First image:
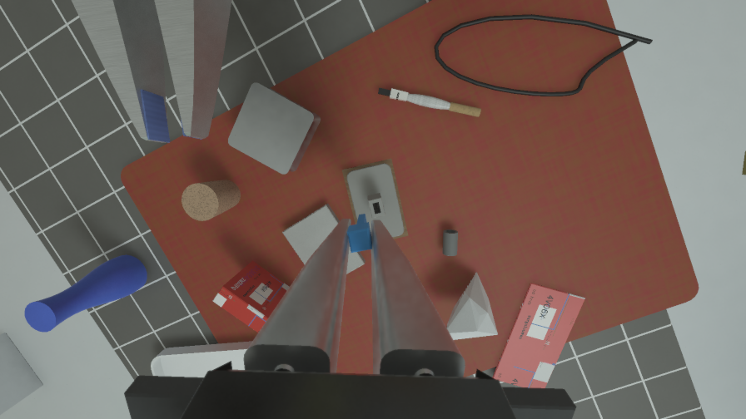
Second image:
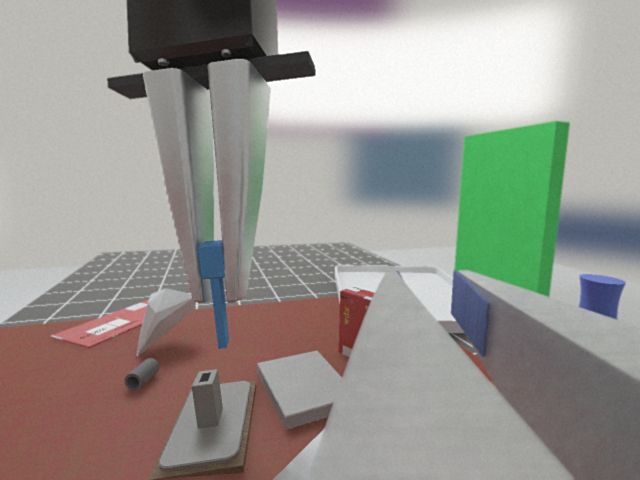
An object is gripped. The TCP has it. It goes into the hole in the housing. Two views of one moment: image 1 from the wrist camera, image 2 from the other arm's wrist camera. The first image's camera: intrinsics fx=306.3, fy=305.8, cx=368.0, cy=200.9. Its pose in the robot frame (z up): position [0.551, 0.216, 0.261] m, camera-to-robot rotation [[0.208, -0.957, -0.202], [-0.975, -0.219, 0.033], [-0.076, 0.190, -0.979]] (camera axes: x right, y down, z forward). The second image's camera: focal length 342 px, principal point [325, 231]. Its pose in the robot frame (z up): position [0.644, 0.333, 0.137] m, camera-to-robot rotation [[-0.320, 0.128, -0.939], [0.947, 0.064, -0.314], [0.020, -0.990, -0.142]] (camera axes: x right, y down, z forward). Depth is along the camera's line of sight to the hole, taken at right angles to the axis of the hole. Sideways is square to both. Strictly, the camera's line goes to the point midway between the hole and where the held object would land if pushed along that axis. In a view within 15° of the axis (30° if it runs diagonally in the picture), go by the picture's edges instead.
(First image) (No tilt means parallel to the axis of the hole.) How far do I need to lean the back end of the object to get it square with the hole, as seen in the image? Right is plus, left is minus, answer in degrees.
2°
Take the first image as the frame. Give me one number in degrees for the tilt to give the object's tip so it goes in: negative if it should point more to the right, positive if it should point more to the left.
+2°
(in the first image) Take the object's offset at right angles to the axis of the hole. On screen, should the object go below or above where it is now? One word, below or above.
above
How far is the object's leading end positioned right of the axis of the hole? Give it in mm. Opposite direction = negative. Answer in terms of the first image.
-10.5
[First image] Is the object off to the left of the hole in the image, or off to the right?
It's off to the left.
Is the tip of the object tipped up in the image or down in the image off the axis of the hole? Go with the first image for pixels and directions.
Down
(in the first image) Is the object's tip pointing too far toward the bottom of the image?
Yes
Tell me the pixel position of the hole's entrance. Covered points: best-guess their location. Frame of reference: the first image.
[376, 208]
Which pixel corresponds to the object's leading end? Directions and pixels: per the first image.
[363, 219]
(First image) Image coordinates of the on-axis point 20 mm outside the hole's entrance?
[377, 213]
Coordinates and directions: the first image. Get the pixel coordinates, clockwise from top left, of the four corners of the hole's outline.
[372, 203], [378, 202], [381, 212], [374, 214]
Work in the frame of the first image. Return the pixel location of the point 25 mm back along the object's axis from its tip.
[361, 227]
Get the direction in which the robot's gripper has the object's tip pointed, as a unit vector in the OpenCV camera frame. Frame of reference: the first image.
[0.02, -0.14, 0.99]
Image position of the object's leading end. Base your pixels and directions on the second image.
[224, 344]
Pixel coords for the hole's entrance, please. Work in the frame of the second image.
[205, 377]
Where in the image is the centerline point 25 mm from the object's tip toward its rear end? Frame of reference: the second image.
[219, 302]
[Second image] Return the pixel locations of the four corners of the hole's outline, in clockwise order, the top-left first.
[202, 373], [211, 372], [207, 381], [198, 382]
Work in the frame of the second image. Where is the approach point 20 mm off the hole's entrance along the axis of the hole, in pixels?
[200, 343]
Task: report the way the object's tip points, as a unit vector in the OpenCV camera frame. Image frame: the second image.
[0.05, 0.98, 0.19]
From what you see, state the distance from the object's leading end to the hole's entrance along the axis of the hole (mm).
16.2
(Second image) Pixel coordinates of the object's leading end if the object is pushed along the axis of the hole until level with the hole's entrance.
[227, 371]
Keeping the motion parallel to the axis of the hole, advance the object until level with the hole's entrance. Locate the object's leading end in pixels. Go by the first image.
[363, 214]
